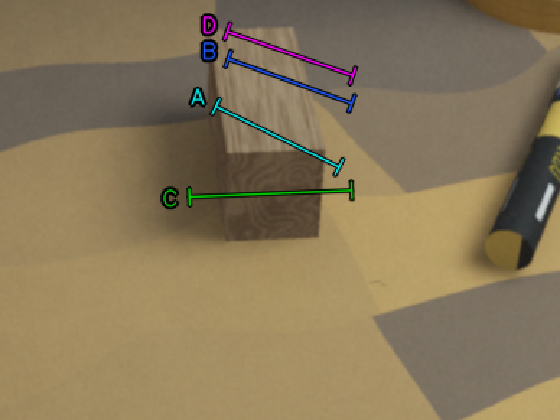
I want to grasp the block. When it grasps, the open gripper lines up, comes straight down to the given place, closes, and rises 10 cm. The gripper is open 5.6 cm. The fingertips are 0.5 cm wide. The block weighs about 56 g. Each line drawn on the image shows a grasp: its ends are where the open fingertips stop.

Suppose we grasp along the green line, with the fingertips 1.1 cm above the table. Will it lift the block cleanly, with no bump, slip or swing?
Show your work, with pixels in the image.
Open fingertips: [189, 197] and [351, 190]
Way in: clear.
The fingers overlap it by 2.6 cm from their tips.
Width at the pads: 3.1 cm
Once gripped, the pads press on it head-on.
Weight: about 56 g
Center of mass: [261, 128], 2.8 cm horizontally from the middle of where it's gripped
The pads can hold that.
Answer: Yes
